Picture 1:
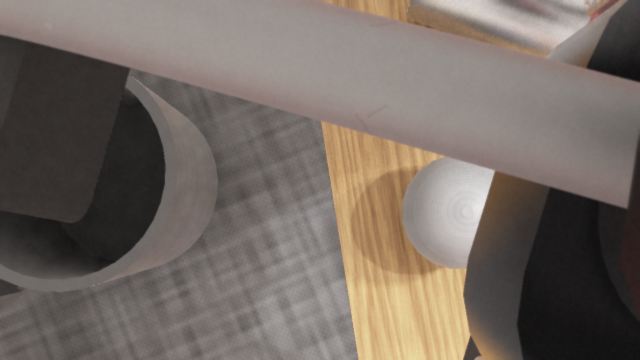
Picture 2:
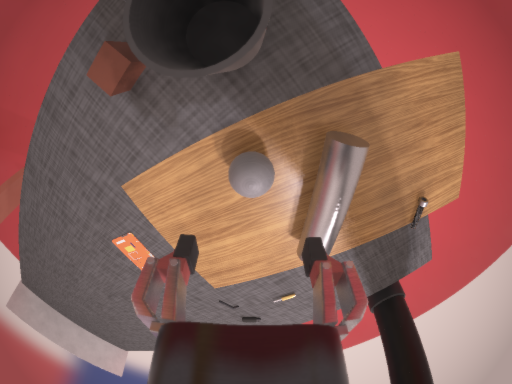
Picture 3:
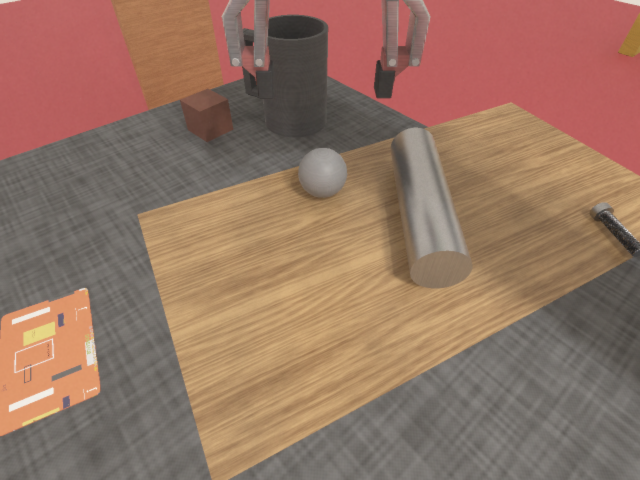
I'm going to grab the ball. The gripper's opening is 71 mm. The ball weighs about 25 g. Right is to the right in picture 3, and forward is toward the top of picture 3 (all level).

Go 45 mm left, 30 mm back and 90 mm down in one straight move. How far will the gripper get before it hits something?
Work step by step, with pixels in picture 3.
Path of the gripper's tip: (324, 92) to (268, 214)
Height above the table: 100 mm to 10 mm
Nothing is in the way.
Answer: All the way
